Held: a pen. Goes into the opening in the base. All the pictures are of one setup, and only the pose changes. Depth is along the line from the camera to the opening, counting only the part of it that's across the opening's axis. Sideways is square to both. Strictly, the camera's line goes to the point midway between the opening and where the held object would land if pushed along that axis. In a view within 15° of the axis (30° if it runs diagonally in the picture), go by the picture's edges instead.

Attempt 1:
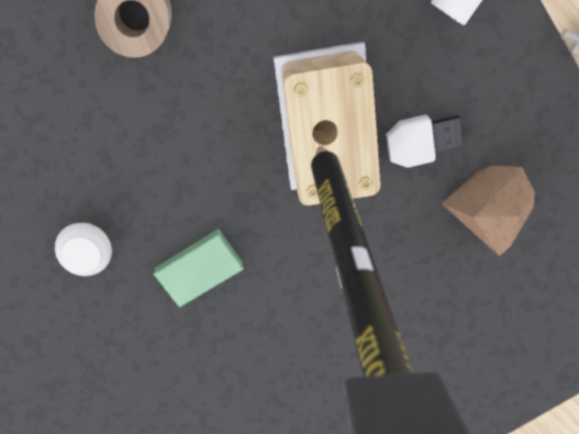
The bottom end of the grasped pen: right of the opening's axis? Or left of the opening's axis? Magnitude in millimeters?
Left, 3 mm

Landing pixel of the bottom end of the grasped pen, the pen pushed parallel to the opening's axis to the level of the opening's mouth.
(309,118)

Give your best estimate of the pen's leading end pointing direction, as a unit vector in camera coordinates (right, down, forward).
[-0.01, -0.55, 0.84]

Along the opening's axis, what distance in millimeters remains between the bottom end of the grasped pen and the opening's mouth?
34 mm

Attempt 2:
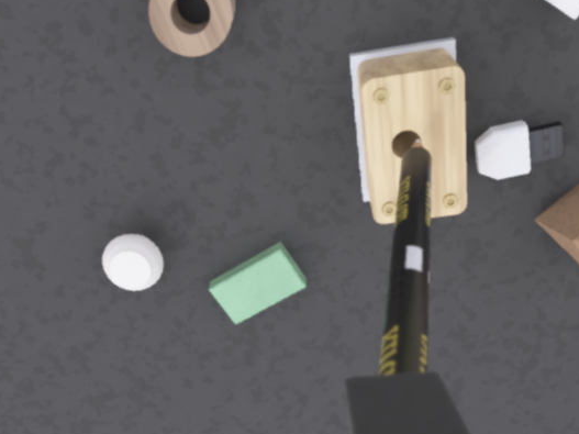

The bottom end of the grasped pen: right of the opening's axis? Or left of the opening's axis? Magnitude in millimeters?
Right, 4 mm

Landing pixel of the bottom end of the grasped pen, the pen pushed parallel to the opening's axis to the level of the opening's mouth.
(417,139)

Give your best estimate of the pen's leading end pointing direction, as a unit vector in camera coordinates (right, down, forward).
[0.22, -0.55, 0.80]

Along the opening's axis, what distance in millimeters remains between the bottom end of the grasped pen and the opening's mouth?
1 mm

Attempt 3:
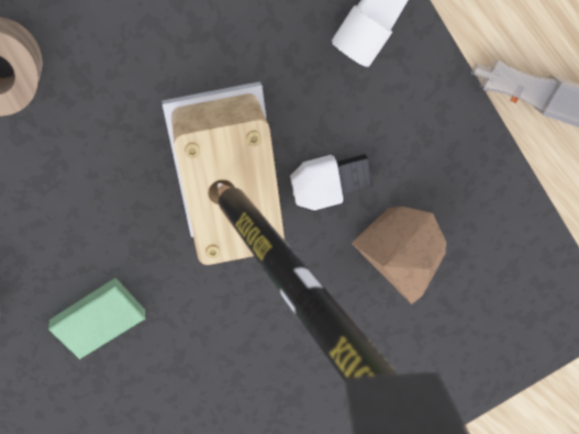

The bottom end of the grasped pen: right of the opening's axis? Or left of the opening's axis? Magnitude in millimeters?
0 mm

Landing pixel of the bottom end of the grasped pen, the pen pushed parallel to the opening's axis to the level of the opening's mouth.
(218,181)

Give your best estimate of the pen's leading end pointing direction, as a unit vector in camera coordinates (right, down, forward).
[-0.25, -0.46, 0.85]

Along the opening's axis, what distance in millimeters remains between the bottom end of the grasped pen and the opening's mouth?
3 mm

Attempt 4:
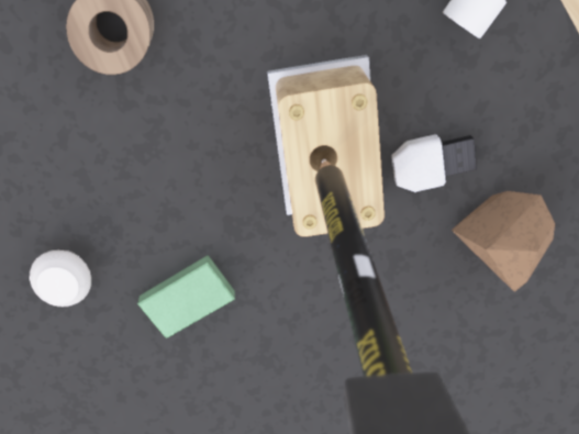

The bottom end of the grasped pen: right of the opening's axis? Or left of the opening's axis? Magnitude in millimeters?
0 mm

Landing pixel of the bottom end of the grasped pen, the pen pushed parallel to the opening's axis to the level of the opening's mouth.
(323,159)

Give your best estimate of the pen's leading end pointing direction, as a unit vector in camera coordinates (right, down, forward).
[0.00, -0.52, 0.86]

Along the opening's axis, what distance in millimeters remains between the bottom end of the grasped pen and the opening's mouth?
2 mm

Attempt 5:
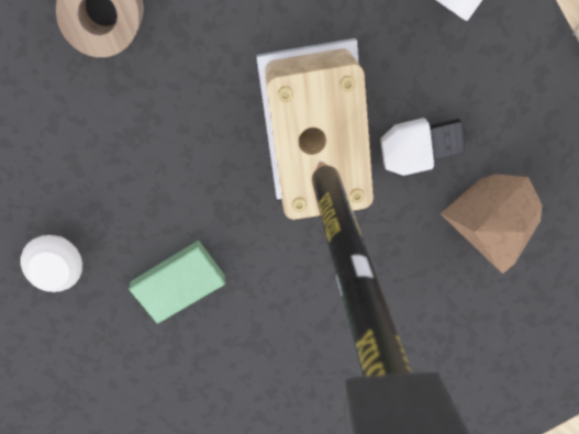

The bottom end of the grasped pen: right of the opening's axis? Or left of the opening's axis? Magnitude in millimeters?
0 mm

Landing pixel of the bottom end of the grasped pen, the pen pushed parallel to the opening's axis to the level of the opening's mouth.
(318,154)

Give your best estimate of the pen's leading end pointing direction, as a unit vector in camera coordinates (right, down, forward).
[-0.01, -0.52, 0.86]

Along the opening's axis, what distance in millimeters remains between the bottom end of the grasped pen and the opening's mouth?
6 mm

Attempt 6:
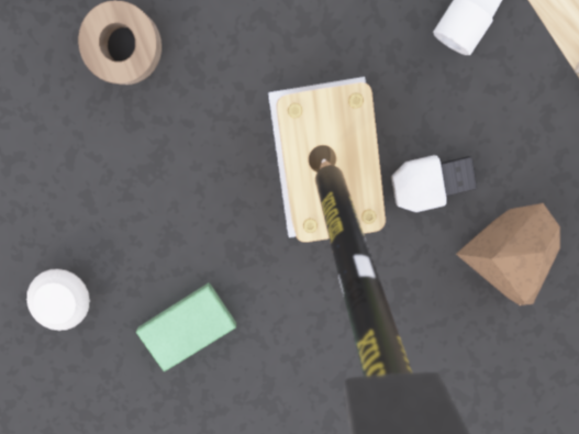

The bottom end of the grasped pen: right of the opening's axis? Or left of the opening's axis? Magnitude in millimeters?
0 mm

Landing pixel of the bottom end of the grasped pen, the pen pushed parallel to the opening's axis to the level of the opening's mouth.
(322,159)

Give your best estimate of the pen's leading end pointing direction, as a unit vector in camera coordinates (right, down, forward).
[0.00, -0.52, 0.86]

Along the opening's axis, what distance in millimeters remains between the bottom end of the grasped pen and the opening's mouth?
Can't tell exactly when looking along the axis: about 0 to 9 mm. A look from the side would help.

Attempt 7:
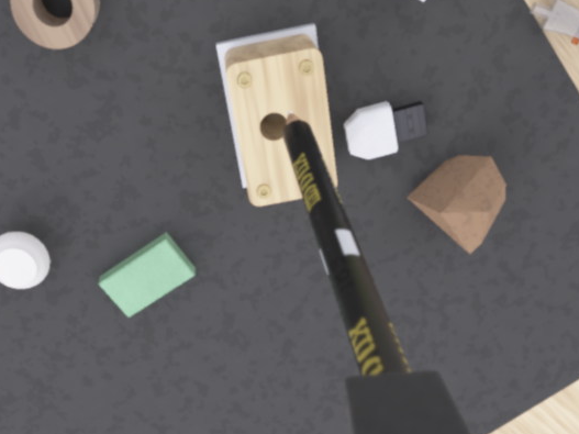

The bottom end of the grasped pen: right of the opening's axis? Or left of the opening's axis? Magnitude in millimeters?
Right, 6 mm

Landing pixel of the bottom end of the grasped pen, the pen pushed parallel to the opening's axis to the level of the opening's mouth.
(286,103)

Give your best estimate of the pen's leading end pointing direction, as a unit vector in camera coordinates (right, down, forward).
[-0.09, -0.61, 0.79]

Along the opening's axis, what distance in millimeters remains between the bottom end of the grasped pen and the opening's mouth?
10 mm
